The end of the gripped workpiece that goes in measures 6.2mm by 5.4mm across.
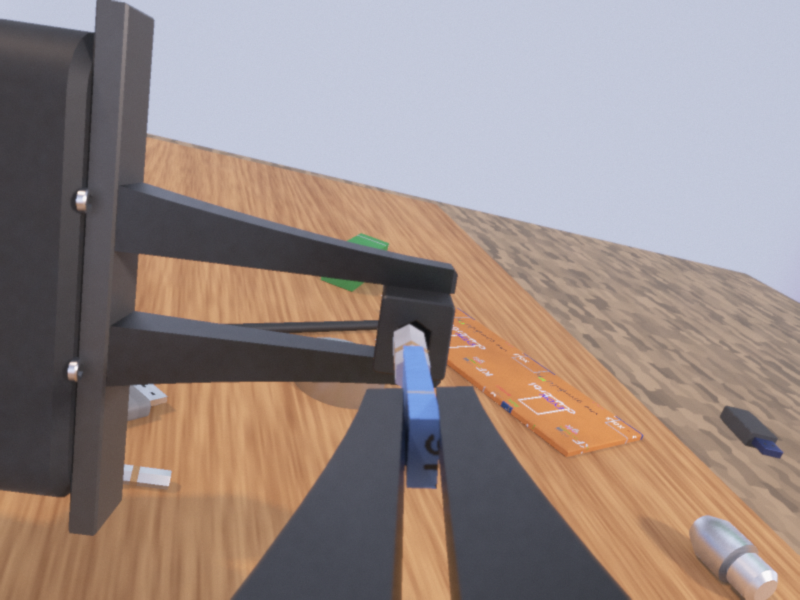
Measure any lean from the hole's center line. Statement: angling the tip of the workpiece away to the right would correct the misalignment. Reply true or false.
true
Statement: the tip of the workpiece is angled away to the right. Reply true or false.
false
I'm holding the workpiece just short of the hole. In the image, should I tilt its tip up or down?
Down
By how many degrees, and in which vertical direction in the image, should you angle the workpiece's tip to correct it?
3° down
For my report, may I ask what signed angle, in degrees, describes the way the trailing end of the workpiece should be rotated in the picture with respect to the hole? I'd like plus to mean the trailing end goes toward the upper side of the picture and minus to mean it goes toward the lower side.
+3°
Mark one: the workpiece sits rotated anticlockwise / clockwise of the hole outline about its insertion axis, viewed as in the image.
anticlockwise
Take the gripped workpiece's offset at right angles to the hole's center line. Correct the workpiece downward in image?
Yes
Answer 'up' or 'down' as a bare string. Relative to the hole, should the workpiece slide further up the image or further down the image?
down
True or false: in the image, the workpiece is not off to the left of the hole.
False
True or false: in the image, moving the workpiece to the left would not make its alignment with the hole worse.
False
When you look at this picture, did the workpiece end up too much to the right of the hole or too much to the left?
left
